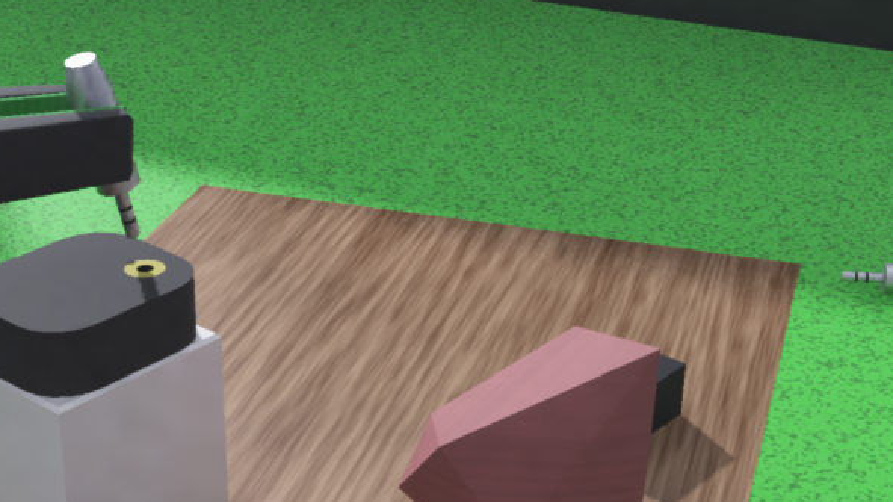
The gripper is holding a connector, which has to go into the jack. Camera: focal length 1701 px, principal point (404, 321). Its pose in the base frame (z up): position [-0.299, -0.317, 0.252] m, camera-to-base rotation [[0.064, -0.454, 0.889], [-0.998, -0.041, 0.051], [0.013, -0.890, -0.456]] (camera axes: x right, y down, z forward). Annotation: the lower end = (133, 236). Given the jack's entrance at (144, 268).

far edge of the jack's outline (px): (144, 264)
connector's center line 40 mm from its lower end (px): (87, 84)
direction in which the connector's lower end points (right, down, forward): [0.17, 0.82, 0.54]
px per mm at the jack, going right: 4.3

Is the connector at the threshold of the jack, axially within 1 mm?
no
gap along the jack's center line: 5.3 mm
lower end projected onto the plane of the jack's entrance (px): (135, 256)

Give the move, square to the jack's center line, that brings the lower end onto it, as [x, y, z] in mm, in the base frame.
[-6.1, -3.5, 0.0]

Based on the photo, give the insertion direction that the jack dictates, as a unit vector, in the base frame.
[0.00, 0.00, -1.00]

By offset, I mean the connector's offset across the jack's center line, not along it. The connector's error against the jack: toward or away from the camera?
Away

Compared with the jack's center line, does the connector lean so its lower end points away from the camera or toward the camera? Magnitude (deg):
away, 4°

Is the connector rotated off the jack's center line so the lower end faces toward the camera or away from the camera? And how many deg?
away, 4°

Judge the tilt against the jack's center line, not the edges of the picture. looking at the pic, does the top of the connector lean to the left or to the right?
left

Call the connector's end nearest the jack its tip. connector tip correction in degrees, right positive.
-12
